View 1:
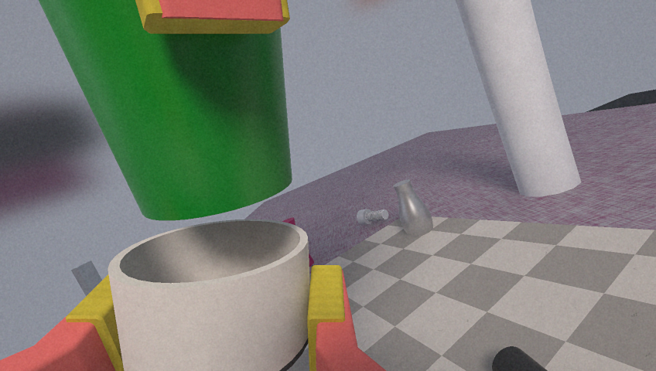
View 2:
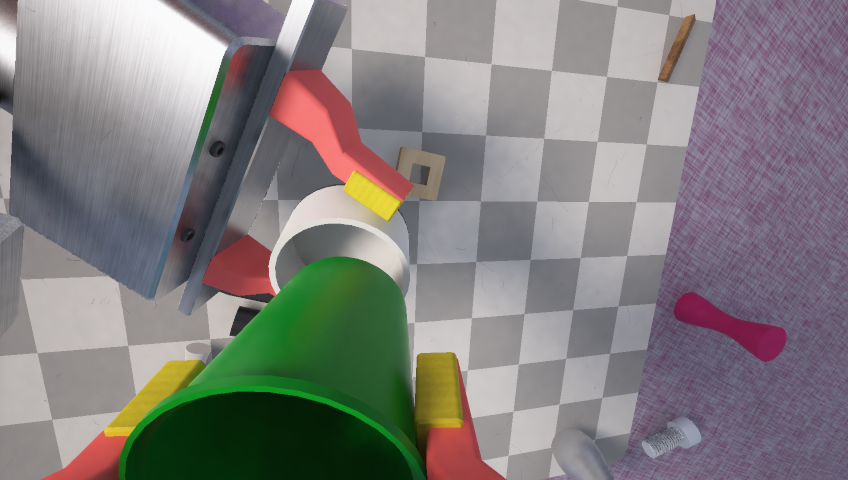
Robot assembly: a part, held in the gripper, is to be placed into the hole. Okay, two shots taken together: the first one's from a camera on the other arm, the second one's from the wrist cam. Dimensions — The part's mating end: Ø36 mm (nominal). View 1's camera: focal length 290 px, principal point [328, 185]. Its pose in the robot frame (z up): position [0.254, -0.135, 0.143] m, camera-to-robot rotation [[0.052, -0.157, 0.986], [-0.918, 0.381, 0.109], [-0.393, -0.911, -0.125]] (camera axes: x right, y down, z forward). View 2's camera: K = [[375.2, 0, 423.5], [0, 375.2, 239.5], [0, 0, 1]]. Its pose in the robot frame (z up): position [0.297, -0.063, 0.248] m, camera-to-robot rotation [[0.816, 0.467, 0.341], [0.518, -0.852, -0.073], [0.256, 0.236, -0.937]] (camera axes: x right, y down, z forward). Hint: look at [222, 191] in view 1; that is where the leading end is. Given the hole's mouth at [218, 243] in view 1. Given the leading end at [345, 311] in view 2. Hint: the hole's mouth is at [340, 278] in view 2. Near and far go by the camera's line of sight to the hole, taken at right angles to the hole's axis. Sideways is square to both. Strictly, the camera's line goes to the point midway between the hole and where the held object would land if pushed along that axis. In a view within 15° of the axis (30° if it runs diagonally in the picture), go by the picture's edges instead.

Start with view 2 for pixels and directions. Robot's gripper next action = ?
Swing the part's tail end 6° right and 8° farther from the camera, pivoting on its leading end. Move the part 3 mm left and 2 mm closer to the camera. Then slide it straight in.
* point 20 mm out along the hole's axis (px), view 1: [211, 163]
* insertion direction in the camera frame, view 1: [0.03, 0.99, 0.16]
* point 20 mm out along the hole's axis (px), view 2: [330, 323]
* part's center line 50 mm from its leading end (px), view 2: [288, 474]
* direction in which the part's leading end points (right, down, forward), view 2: [0.01, -0.39, 0.92]
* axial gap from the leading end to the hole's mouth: 13 mm
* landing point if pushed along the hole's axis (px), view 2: [350, 284]
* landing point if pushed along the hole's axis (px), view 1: [226, 238]
